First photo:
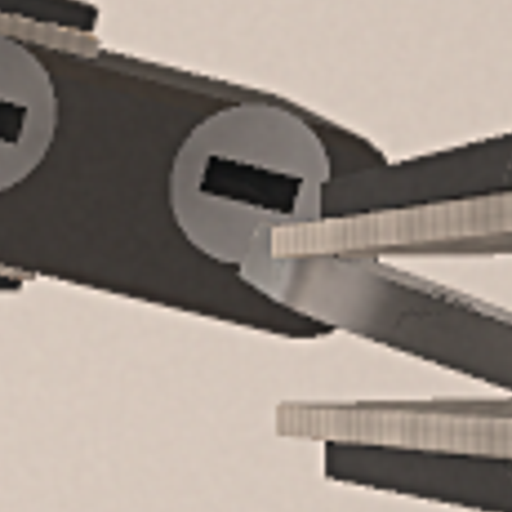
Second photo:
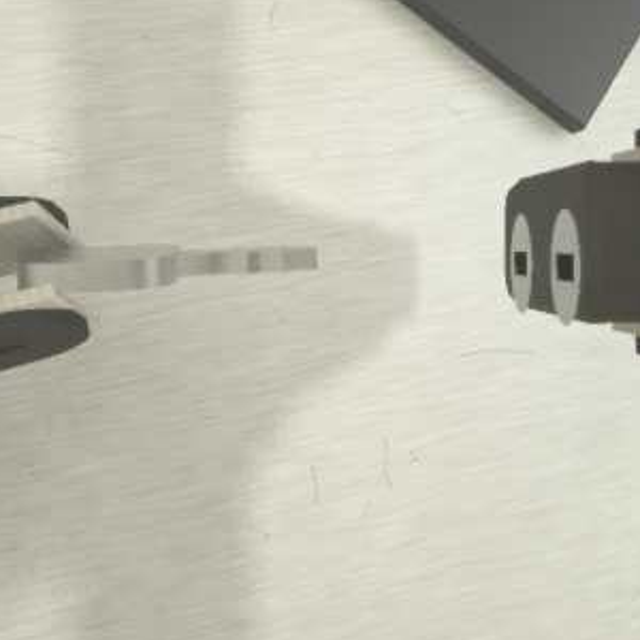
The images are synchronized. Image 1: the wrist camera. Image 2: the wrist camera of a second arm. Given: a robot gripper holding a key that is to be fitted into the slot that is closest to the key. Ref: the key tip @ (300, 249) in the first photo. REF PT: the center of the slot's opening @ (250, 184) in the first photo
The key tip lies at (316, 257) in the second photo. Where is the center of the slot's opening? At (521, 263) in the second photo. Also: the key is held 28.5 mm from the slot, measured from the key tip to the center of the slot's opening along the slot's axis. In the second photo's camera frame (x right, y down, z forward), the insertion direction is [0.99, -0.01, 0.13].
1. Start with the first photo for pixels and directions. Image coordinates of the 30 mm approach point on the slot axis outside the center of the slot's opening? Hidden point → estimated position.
(336, 245)
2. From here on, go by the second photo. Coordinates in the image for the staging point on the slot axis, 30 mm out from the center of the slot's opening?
(305, 265)
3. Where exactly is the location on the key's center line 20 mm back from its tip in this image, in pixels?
(165, 264)
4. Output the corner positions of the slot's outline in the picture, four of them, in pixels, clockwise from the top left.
(514, 251), (527, 252), (527, 276), (515, 274)
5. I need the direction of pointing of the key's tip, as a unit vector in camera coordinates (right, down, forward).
[0.99, -0.05, 0.13]
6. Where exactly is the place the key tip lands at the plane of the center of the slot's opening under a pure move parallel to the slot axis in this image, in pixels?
(524, 255)
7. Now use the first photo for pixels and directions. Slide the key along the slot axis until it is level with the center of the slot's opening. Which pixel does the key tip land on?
(223, 191)
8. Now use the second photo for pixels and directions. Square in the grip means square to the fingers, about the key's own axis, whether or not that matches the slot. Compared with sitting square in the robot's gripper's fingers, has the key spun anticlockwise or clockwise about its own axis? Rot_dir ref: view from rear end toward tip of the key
clockwise
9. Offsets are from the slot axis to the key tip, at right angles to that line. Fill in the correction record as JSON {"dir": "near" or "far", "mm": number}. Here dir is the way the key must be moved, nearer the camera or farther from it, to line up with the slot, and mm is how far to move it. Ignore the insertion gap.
{"dir": "far", "mm": 2.1}
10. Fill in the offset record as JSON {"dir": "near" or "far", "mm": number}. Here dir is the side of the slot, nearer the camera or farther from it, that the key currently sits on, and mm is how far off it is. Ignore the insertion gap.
{"dir": "near", "mm": 2.1}
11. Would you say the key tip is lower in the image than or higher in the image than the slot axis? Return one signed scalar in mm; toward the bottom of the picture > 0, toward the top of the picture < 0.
-1.1
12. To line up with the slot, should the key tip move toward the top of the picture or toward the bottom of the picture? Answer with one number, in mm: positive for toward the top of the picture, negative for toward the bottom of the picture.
-1.1
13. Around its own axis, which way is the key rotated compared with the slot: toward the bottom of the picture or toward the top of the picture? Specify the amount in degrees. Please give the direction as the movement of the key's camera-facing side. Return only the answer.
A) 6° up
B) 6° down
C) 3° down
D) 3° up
B
